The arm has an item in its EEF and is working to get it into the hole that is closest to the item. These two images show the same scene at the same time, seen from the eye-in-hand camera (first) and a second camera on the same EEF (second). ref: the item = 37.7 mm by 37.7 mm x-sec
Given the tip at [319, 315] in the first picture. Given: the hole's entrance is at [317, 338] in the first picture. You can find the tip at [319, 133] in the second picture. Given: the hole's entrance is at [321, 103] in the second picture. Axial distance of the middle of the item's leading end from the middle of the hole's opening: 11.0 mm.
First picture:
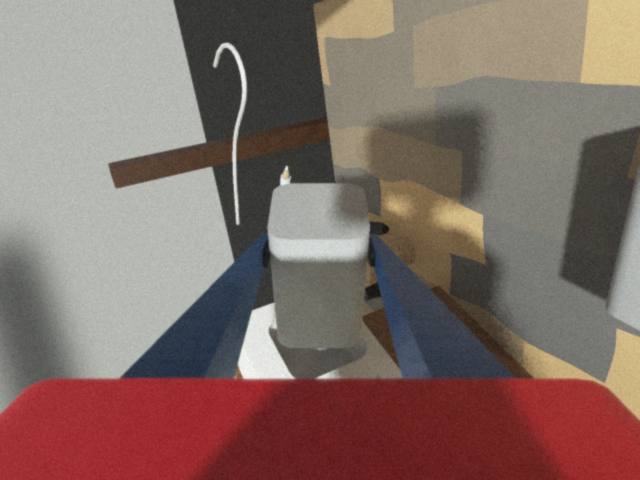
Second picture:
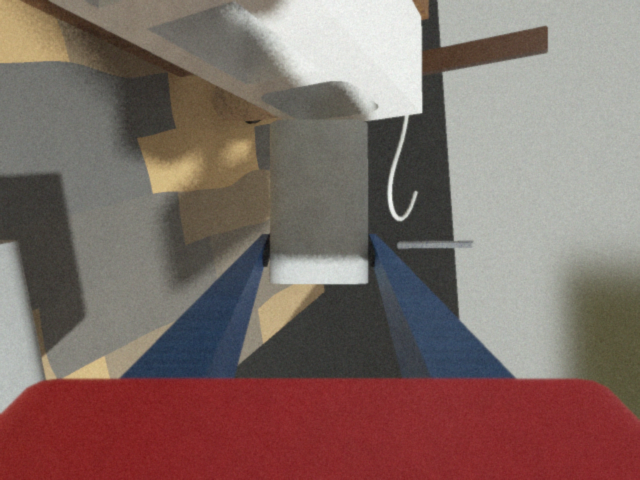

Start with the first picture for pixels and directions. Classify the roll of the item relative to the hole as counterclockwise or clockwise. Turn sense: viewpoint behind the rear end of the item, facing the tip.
Clockwise
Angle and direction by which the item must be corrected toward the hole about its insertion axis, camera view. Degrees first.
27° counterclockwise
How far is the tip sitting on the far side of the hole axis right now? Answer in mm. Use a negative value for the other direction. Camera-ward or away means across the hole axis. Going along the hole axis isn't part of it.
+4.3
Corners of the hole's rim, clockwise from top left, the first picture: [263, 324], [333, 298], [374, 352], [296, 386]
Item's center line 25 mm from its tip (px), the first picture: [319, 276]
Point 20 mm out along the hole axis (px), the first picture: [316, 309]
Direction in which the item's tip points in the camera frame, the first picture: [0.00, 0.78, 0.62]
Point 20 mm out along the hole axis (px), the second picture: [321, 152]
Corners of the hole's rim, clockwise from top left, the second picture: [252, 95], [346, 77], [384, 110], [302, 122]
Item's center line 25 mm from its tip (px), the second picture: [319, 193]
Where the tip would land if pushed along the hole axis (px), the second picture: [319, 106]
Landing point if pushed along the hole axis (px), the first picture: [319, 331]
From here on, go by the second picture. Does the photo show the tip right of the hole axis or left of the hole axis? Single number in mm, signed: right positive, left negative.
-1.0
